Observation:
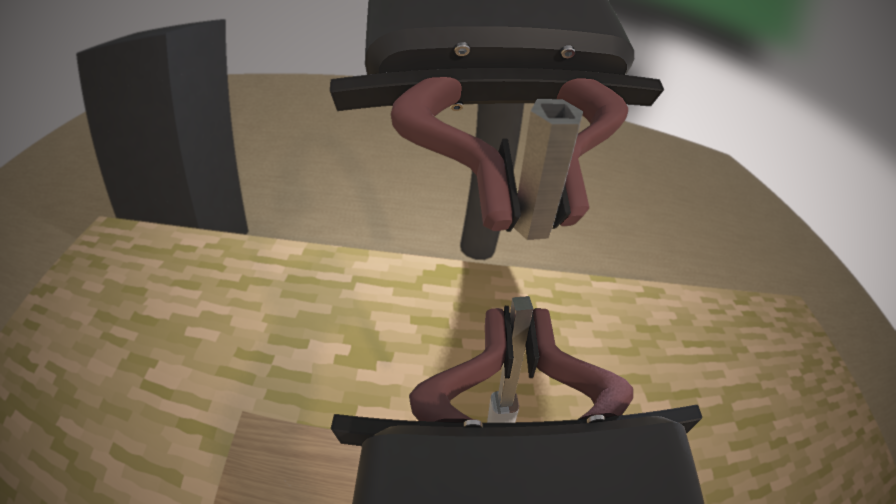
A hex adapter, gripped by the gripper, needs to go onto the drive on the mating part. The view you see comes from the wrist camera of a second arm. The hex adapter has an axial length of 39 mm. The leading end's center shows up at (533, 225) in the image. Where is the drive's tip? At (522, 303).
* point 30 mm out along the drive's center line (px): (533, 231)
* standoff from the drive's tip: 30.8 mm

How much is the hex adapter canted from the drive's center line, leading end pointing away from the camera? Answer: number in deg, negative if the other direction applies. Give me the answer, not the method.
13

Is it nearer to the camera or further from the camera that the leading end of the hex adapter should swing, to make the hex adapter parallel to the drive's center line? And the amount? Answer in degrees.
13 deg nearer
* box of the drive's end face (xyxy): [511, 295, 533, 310]
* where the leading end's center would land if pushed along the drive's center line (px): (522, 299)

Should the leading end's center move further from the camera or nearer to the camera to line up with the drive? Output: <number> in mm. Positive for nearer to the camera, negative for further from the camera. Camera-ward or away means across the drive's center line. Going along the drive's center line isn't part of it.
1.8

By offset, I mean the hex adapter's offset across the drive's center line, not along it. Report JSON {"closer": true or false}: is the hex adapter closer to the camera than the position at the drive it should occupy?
{"closer": false}

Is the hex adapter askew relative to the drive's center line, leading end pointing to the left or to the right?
left

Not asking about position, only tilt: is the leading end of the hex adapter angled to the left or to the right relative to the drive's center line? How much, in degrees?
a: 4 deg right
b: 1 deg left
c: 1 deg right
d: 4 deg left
d
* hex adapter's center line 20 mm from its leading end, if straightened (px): (540, 163)
